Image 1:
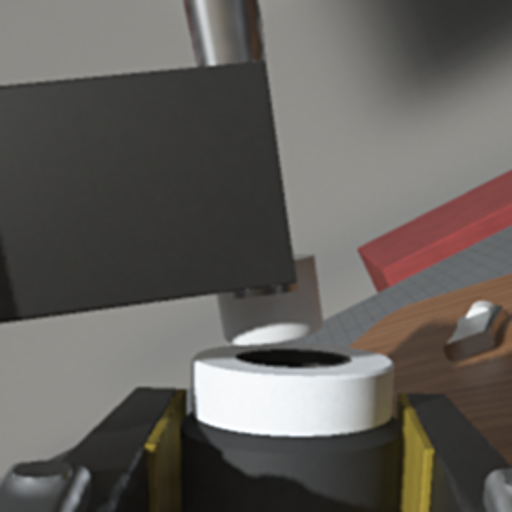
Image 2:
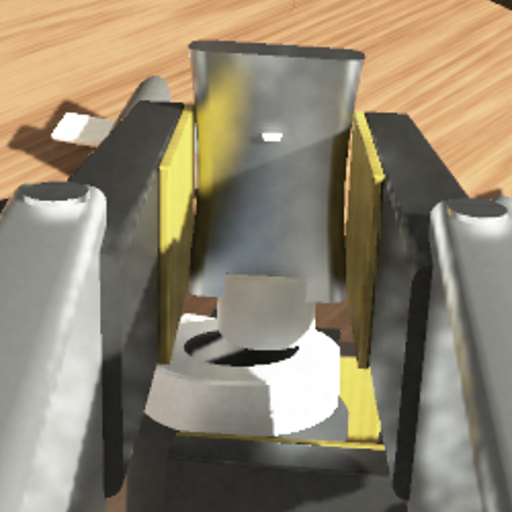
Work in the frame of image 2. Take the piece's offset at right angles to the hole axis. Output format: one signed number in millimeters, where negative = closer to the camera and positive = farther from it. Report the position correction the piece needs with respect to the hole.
2.6

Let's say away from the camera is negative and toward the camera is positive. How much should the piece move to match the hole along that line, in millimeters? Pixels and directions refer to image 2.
-2.6 mm

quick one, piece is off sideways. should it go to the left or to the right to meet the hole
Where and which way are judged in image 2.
to the left

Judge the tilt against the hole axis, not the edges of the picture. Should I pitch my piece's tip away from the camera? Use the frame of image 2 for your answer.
No.

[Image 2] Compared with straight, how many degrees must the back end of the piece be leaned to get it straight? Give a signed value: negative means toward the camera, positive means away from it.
+9.1°

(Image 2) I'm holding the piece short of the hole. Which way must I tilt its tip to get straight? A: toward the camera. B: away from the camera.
A
